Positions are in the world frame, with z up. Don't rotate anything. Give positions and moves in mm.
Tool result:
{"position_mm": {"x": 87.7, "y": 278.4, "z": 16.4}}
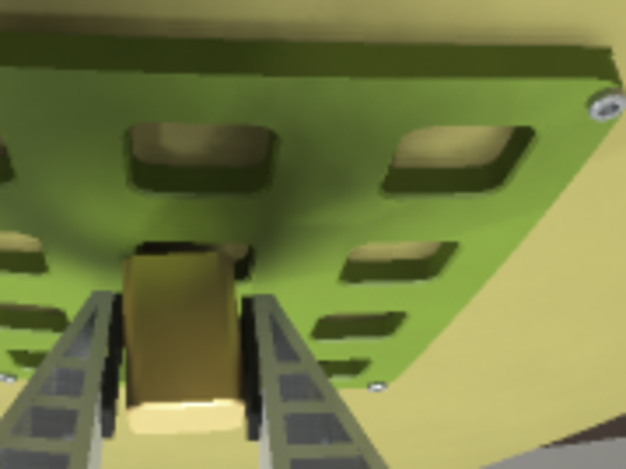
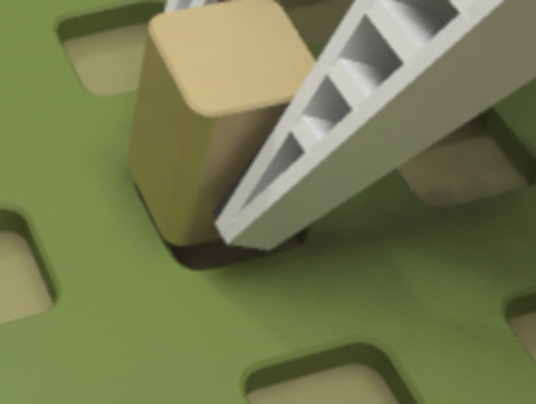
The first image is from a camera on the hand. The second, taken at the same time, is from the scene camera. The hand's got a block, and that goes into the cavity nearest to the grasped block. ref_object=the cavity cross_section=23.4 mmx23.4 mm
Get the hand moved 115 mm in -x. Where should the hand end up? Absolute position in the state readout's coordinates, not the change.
{"x": -27.3, "y": 278.4, "z": 16.4}
